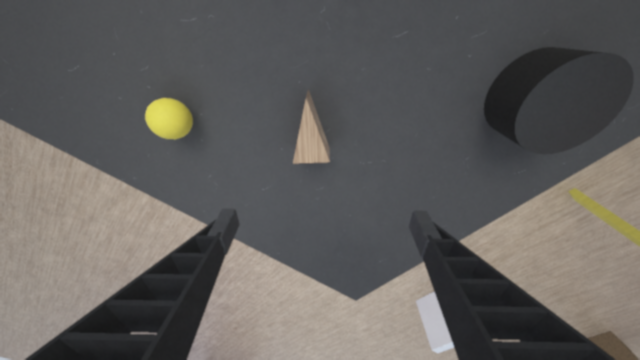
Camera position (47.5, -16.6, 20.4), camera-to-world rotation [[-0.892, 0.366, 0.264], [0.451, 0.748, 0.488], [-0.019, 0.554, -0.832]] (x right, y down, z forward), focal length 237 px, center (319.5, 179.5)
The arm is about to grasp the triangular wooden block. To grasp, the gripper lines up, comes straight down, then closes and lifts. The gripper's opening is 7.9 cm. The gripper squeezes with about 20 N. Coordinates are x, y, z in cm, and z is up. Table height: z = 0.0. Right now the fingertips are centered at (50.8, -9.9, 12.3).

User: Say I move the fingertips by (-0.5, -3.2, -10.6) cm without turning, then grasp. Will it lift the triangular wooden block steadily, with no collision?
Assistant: Yes

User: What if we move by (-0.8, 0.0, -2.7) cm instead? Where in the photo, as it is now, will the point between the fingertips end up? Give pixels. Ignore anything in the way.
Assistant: (336, 179)

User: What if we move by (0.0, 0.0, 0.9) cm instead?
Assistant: (323, 233)
